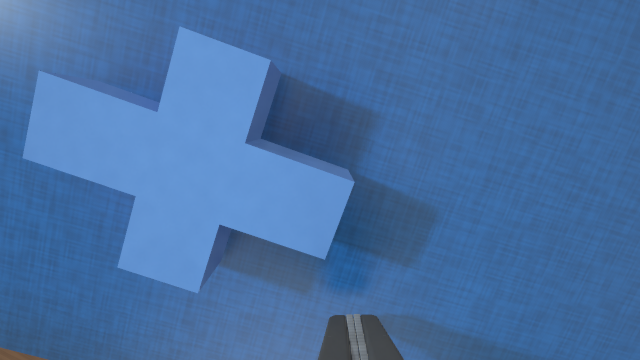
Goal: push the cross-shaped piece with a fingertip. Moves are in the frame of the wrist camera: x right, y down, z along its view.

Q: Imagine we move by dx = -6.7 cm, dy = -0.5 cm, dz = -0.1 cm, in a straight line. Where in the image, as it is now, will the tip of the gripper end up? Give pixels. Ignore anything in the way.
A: (165, 306)

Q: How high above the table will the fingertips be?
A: 1.0 cm

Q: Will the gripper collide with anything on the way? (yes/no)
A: no
